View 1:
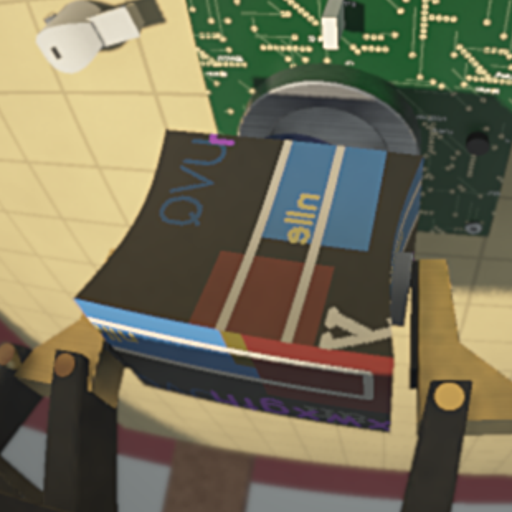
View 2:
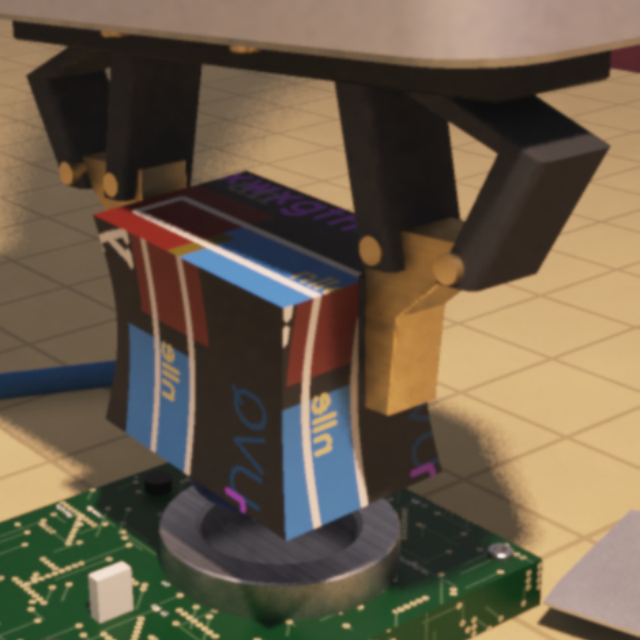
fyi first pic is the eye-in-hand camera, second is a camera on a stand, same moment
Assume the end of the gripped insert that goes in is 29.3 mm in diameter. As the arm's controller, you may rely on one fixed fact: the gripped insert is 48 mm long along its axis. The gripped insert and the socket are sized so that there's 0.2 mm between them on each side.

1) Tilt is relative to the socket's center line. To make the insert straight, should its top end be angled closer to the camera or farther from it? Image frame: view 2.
It should be angled farther from the camera.
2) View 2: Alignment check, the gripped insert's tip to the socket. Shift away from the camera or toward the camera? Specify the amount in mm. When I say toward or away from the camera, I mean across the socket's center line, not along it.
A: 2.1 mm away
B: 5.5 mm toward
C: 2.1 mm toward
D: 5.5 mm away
D
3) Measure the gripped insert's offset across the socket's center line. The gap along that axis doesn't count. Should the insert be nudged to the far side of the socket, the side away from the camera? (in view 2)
Yes
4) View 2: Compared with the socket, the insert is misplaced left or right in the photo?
Left
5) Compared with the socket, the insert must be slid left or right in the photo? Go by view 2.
Right
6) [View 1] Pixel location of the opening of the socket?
(326, 156)
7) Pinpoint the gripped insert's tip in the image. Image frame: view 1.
(302, 179)
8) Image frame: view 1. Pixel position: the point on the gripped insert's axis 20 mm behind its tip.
(279, 250)
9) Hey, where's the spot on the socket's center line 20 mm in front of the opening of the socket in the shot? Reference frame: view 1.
(312, 220)
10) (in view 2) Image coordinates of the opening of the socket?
(278, 521)
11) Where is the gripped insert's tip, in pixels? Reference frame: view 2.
(266, 474)
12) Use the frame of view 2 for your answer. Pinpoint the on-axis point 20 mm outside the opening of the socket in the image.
(277, 425)
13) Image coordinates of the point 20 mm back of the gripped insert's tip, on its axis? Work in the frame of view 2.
(265, 377)
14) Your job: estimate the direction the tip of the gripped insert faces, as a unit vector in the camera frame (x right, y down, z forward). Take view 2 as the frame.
[0.06, 0.92, 0.40]
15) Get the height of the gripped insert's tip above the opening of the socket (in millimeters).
12.7
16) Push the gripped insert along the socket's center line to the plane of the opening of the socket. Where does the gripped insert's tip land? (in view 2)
(267, 535)
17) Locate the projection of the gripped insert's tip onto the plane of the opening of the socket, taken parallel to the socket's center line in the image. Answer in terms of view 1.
(312, 140)
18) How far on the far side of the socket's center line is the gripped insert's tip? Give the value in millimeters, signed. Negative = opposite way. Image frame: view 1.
-4.2
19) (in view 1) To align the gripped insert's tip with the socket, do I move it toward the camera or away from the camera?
away
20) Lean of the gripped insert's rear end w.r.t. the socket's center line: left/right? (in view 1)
left
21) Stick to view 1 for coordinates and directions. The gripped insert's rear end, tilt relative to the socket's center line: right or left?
left
